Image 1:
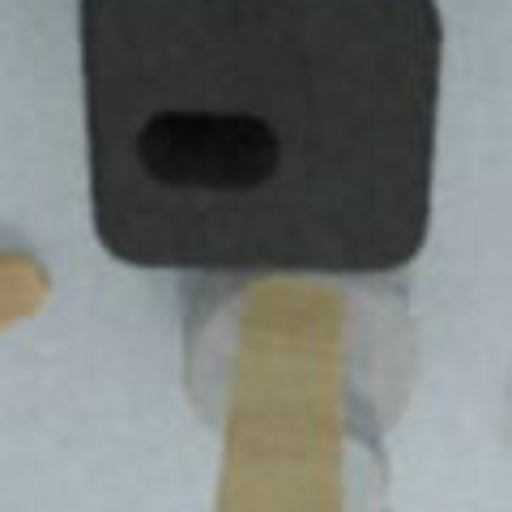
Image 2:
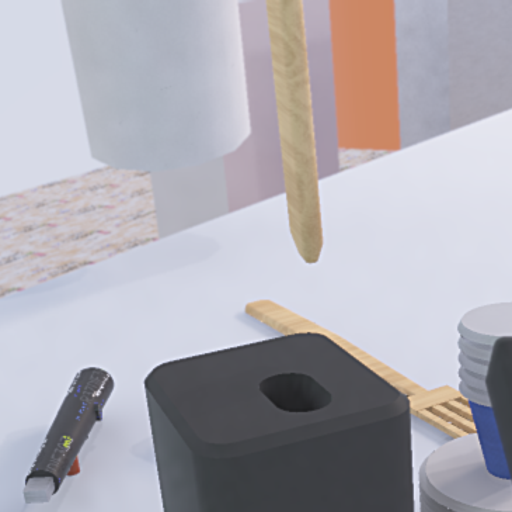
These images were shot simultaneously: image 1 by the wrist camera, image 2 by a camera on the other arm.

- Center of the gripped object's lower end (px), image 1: (296, 287)
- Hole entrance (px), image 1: (209, 150)
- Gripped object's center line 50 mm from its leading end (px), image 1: (280, 494)
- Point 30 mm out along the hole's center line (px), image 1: (211, 249)
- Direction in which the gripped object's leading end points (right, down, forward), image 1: [-0.09, -0.56, 0.82]
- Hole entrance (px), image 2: (294, 391)
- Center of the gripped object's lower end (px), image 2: (308, 256)
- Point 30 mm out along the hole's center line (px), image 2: (280, 235)
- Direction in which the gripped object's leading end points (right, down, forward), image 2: [0.12, 0.87, 0.48]
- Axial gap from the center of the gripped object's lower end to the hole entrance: 22.0 mm
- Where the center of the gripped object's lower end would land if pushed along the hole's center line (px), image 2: (316, 363)
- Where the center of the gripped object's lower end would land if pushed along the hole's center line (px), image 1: (287, 214)

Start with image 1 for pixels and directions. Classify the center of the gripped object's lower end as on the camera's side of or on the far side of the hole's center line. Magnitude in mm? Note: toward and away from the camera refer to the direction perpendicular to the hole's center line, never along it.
Far side, 9.6 mm

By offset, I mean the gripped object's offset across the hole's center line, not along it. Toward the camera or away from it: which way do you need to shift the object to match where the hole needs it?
Toward

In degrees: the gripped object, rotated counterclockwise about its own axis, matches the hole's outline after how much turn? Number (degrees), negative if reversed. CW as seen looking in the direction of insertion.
7

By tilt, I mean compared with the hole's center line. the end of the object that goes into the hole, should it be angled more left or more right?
left

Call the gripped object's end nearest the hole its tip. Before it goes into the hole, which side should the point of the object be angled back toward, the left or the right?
It should be angled back toward the left.

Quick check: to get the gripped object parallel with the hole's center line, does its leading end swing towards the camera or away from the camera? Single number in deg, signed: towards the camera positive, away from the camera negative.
3

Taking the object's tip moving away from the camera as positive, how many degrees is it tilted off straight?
3°

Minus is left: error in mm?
9.9 mm

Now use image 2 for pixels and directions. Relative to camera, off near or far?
Far

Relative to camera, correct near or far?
Near
